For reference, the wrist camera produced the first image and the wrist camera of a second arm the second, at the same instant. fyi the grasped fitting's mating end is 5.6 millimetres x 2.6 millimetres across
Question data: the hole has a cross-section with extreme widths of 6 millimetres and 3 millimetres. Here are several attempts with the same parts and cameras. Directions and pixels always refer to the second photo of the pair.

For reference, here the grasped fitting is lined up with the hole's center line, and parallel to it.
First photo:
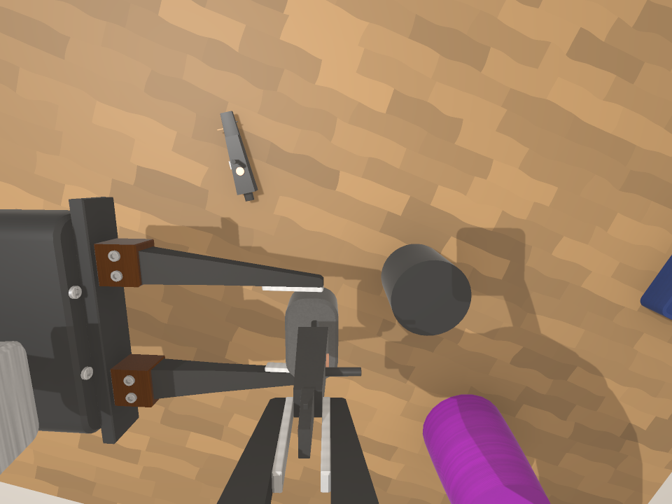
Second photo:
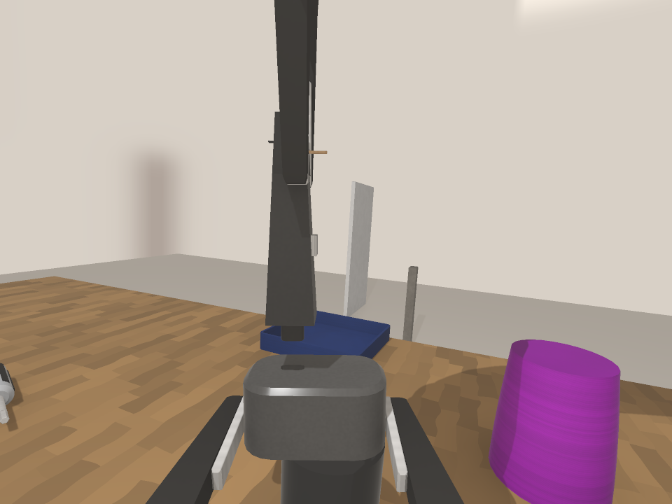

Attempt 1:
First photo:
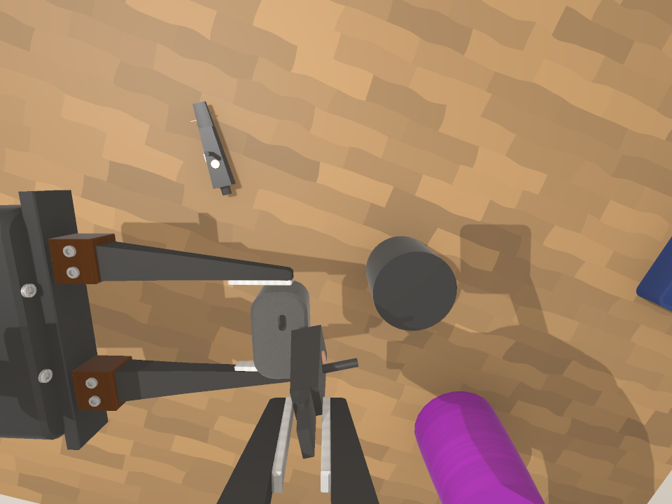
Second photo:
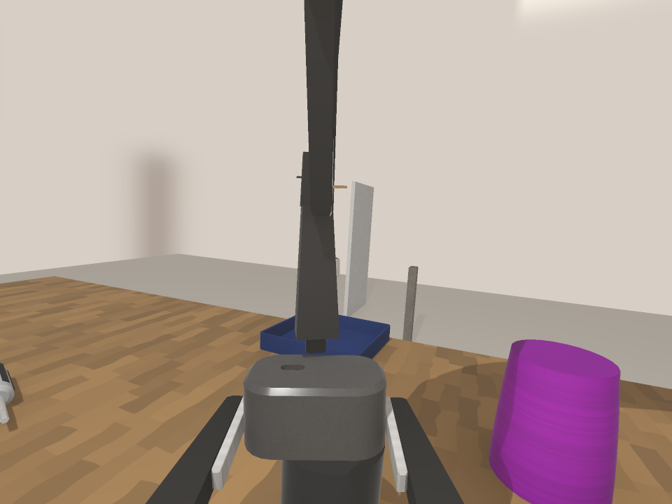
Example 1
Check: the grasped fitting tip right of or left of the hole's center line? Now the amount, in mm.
right, 6.0 mm
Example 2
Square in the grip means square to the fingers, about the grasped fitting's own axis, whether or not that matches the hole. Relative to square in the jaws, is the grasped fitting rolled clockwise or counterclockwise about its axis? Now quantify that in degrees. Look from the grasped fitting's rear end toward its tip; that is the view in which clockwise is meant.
counterclockwise, 11°
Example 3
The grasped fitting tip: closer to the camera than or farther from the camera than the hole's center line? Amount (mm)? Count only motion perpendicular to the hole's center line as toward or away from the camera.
farther, 9.0 mm
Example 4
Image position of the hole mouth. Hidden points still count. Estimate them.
(292, 367)
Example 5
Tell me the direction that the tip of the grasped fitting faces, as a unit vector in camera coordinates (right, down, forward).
[-0.01, 1.00, 0.08]
